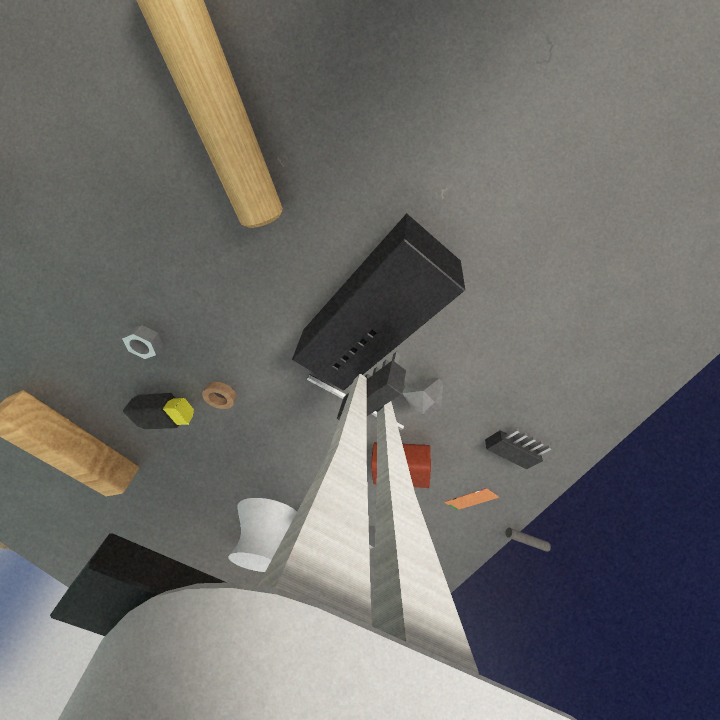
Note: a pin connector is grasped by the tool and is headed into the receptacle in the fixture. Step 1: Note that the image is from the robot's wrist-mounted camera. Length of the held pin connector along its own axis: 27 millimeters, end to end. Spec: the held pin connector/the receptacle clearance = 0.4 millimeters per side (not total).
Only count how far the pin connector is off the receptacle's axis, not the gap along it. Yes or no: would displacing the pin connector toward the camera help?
Yes
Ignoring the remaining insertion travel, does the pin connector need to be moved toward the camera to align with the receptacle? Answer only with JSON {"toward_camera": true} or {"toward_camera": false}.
{"toward_camera": true}
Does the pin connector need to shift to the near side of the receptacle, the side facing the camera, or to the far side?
near
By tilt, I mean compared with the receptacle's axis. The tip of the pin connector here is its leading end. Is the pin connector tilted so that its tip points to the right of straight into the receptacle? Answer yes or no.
yes
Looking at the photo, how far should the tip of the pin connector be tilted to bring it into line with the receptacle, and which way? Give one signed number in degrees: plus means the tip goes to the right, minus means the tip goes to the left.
-5°
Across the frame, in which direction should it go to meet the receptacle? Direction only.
left
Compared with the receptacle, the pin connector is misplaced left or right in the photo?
Right
